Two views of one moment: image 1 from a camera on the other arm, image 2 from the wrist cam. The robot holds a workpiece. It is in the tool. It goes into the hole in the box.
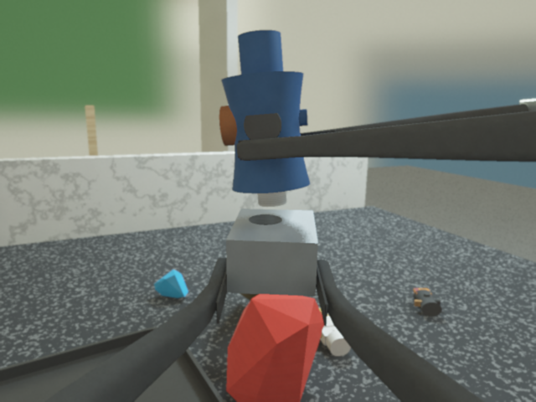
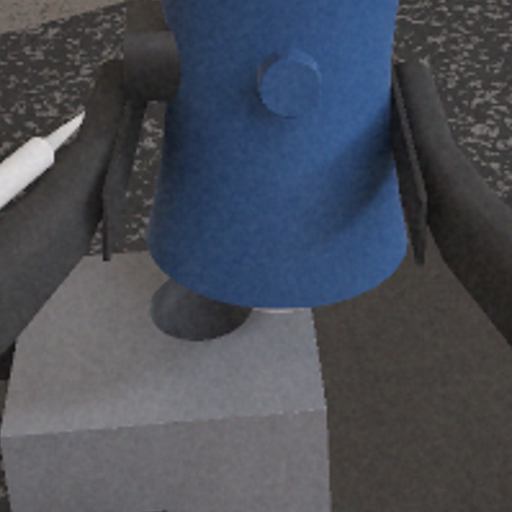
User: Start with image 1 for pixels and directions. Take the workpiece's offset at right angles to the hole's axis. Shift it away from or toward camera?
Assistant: Toward

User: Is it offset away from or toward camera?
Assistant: Away

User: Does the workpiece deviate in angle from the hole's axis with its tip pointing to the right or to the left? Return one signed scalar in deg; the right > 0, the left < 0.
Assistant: 5

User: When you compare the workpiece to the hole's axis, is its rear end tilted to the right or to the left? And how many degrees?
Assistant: left, 5°

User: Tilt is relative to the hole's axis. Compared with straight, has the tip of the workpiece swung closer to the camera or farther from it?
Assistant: closer

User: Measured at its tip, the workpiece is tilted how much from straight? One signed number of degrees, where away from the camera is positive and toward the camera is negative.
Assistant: -4°
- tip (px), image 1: (272, 203)
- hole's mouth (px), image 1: (265, 219)
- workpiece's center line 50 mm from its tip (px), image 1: (260, 47)
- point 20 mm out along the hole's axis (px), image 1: (266, 157)
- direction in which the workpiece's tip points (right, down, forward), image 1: [0.08, 0.98, 0.18]
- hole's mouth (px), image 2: (201, 303)
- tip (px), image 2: (275, 285)
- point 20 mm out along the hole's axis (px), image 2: (187, 136)
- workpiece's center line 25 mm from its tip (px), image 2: (278, 55)
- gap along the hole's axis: 3.0 mm
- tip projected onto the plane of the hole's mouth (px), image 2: (277, 309)
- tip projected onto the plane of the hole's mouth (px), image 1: (272, 212)

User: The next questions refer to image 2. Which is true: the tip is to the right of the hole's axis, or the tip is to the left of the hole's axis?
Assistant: right

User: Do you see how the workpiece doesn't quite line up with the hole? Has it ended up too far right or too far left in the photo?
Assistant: It's ended up too far right.

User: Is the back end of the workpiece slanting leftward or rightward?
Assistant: It slants rightward.

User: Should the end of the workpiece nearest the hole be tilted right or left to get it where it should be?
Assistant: right
